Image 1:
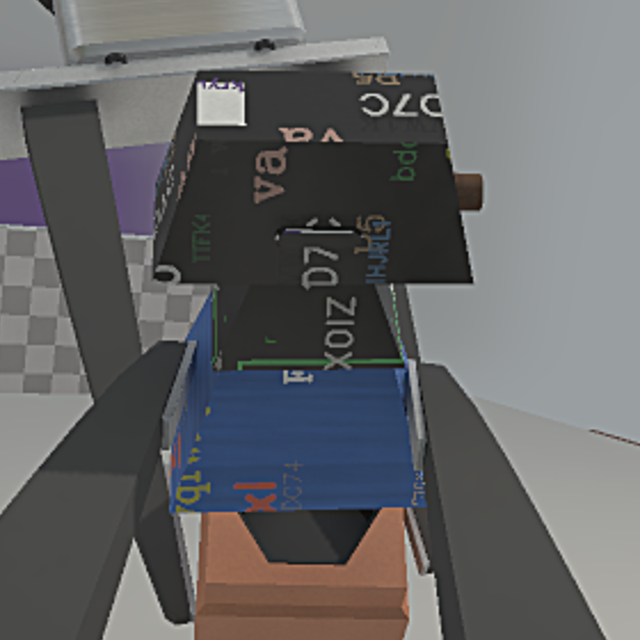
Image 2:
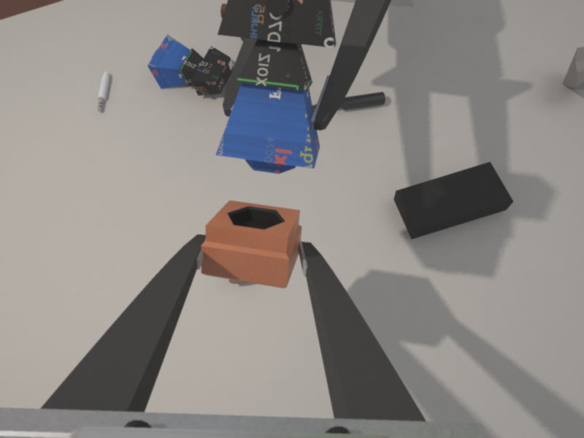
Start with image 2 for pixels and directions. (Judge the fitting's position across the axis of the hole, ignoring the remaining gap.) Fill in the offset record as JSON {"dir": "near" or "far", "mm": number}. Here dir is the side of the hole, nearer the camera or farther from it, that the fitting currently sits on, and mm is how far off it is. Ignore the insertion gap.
{"dir": "far", "mm": 4}
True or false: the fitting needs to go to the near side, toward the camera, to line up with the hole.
True
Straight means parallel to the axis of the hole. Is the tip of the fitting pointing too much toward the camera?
No
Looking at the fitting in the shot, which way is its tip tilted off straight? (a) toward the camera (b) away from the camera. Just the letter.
b
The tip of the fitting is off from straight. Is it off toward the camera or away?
away
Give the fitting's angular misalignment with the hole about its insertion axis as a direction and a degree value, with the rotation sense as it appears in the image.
anticlockwise 3 deg
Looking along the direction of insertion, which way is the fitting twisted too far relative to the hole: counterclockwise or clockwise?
counterclockwise
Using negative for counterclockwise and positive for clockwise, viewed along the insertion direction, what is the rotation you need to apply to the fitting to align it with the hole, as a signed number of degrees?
+3°
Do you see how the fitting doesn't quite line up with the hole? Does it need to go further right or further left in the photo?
It needs to go further left.
